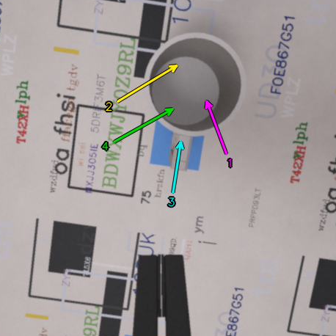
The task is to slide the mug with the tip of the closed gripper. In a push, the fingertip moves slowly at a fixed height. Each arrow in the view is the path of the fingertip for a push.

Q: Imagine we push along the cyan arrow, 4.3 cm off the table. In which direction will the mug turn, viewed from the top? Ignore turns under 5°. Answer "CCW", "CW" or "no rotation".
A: no rotation

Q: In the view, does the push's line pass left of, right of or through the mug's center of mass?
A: Through it

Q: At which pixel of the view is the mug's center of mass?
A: [187, 97]

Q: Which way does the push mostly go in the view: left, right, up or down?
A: up

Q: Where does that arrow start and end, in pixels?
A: From [173, 192] to [180, 142]
